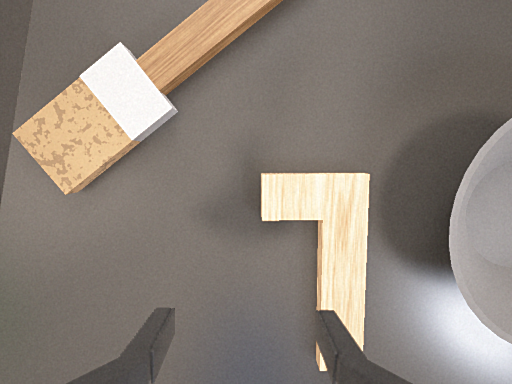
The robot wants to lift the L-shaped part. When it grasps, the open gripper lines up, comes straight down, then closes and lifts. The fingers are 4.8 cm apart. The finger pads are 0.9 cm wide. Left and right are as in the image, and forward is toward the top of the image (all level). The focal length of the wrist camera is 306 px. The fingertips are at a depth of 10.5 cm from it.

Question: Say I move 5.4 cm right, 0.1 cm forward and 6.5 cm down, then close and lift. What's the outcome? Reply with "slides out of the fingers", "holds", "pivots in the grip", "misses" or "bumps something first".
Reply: holds

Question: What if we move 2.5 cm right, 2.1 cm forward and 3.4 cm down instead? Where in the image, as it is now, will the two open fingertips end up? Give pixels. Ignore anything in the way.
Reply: [248, 235] and [355, 237]

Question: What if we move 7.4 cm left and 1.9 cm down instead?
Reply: [0, 297] and [121, 299]
